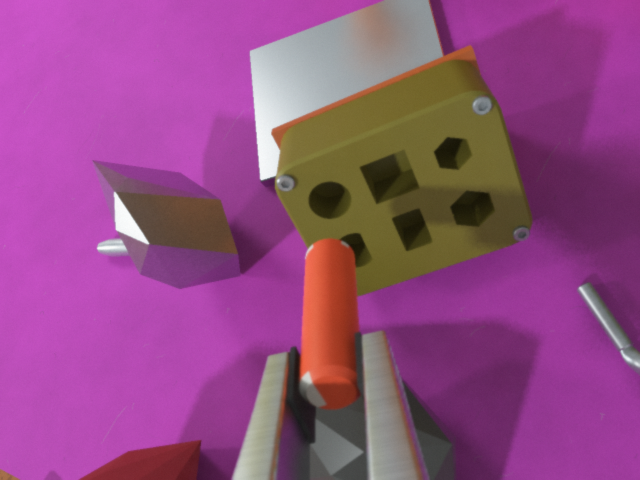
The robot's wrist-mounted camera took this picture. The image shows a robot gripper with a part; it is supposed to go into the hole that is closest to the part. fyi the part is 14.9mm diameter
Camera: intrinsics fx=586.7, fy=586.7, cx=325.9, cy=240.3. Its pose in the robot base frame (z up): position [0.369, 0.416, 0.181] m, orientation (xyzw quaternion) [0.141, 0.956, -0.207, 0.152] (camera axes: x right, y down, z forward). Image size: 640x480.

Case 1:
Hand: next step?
It's lined up and straight, so slide it straight in.
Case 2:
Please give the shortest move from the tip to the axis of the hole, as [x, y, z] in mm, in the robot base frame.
[0.0, 0.1, -0.1]
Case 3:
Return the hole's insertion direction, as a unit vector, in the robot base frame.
[0.00, -0.86, -0.52]
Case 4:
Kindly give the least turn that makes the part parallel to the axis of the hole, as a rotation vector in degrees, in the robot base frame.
[0, 0, 0]
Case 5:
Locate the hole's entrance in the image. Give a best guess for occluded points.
[329, 200]
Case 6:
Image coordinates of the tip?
[330, 255]
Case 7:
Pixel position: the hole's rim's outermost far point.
[330, 218]
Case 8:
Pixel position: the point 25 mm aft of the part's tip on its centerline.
[330, 310]
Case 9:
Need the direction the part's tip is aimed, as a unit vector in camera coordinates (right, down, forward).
[0.00, -0.57, 0.82]
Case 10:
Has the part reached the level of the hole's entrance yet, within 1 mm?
No
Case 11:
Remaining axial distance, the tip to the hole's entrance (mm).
33 mm
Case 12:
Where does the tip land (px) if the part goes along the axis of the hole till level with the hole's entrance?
[329, 200]
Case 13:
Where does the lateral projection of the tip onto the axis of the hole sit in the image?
[330, 256]
